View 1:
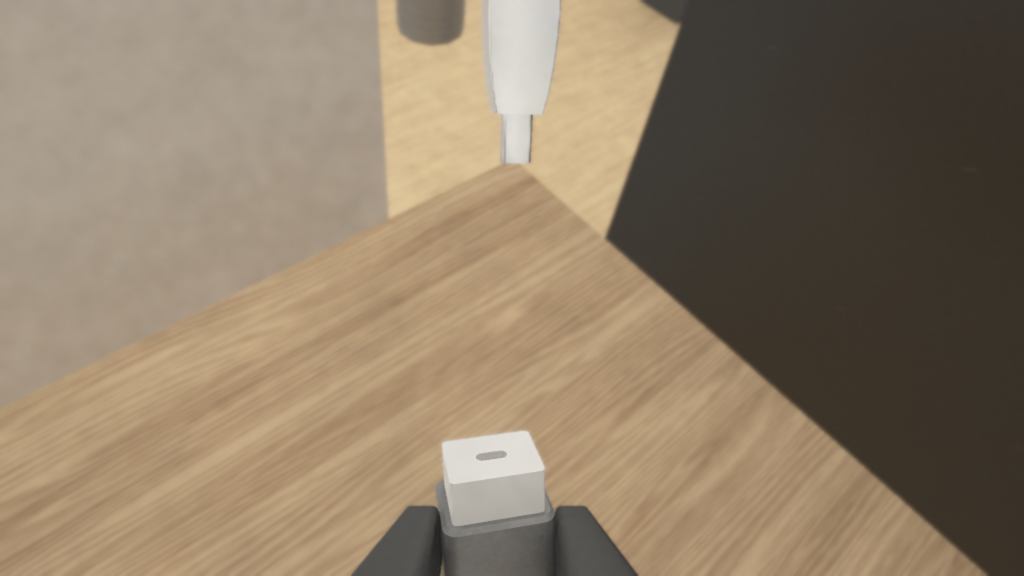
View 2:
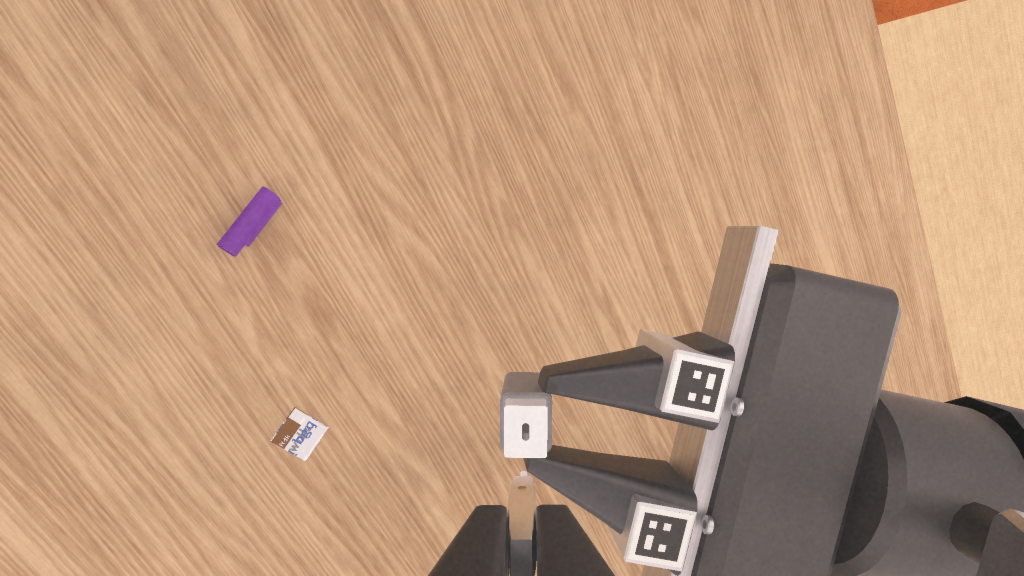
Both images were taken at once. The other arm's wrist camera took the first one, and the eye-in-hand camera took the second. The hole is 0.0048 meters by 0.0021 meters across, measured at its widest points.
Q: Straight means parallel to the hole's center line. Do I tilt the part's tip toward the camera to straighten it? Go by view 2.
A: Yes.

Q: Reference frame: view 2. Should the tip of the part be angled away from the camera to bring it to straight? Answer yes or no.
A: no

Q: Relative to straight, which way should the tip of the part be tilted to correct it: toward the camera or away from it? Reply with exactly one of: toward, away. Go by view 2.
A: toward

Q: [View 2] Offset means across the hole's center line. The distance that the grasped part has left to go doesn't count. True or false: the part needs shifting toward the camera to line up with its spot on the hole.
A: False

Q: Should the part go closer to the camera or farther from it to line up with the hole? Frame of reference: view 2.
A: Farther
